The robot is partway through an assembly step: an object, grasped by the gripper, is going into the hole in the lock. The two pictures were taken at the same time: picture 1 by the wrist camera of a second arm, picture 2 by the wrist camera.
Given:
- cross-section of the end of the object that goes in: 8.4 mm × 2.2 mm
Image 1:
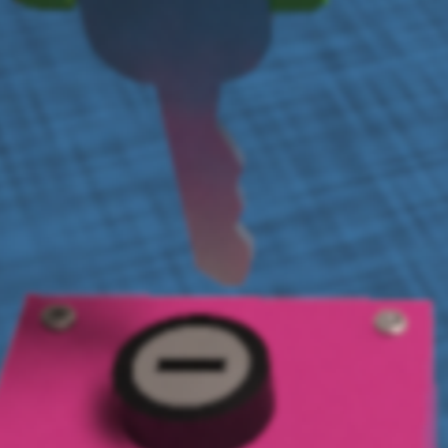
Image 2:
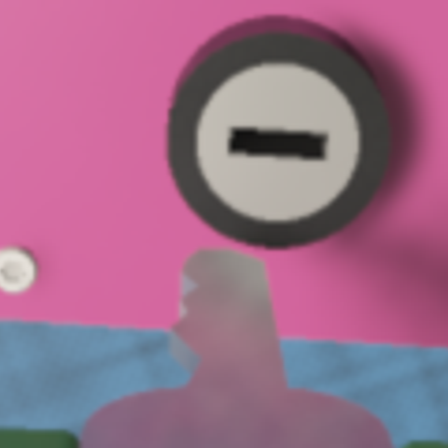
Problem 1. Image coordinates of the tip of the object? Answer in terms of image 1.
(234, 280)
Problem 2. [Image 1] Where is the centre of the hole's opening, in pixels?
(191, 365)
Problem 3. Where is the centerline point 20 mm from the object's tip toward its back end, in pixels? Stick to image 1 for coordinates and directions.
(206, 146)
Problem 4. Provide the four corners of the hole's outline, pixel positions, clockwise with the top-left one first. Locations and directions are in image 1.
(157, 357), (227, 358), (225, 373), (154, 372)
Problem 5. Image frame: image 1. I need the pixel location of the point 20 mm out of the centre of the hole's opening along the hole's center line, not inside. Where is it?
(169, 239)
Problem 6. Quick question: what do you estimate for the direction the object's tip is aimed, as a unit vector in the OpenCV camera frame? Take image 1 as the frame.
[0.02, 0.69, 0.72]
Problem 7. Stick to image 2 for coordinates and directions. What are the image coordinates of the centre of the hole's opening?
(277, 143)
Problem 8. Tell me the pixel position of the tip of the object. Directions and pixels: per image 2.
(213, 259)
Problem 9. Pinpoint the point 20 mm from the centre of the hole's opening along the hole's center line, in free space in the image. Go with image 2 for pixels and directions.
(283, 212)
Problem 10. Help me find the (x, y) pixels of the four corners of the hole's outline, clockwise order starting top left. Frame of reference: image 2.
(229, 125), (328, 132), (325, 161), (227, 154)
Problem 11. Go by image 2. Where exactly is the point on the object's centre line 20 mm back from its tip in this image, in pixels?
(224, 353)
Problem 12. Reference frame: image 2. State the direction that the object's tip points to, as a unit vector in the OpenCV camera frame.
[-0.05, -0.38, 0.92]
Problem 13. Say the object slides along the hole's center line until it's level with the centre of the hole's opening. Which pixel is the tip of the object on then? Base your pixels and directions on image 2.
(214, 235)
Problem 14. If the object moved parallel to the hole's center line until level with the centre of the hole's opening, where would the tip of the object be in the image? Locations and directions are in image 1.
(239, 318)
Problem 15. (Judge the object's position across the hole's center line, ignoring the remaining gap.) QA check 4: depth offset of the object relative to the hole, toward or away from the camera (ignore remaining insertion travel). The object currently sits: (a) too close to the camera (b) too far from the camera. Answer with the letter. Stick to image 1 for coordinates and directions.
b
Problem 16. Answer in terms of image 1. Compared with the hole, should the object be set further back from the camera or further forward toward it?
Further forward
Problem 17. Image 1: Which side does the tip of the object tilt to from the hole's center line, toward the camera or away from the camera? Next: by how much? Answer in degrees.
1.9° toward
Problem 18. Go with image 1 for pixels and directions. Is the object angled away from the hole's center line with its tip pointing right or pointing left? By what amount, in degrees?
2.9° right
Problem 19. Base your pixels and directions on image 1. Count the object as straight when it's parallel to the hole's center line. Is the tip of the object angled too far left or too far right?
Too far right
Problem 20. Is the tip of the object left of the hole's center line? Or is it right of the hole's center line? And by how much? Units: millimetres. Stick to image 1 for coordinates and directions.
7.0 mm right
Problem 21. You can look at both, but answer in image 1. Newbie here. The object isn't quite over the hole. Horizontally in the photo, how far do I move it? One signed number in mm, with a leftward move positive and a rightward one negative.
+7.0 mm
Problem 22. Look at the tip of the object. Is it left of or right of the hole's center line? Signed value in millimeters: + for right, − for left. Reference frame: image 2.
-5.8
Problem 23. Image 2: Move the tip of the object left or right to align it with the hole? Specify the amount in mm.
5.8 mm right
